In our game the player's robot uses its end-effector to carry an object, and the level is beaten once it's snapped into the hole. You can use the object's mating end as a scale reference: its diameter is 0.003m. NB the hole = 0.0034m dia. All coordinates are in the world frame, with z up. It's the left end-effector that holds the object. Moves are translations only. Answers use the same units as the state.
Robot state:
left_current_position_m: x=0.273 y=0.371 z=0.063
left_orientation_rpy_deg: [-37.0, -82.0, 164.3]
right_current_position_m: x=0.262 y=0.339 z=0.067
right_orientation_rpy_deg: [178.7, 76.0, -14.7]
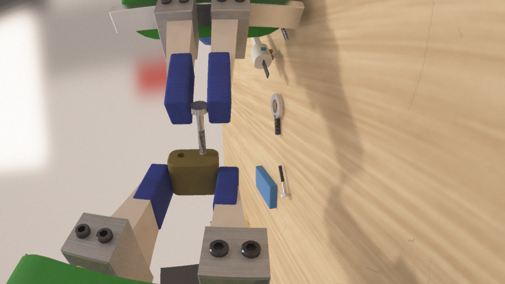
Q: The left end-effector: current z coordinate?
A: 0.063 m
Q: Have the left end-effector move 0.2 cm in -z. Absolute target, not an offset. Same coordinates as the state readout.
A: x=0.273 y=0.371 z=0.061
